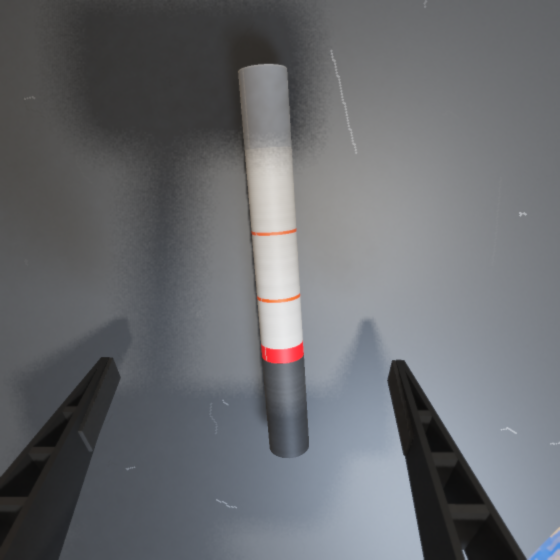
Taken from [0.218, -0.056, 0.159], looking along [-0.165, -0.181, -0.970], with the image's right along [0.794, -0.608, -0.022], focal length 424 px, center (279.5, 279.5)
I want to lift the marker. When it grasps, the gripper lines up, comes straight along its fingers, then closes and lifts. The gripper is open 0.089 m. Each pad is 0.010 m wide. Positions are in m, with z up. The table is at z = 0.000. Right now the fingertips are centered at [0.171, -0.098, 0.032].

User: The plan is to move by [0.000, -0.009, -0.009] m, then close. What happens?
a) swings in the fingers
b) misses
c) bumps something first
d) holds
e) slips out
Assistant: b
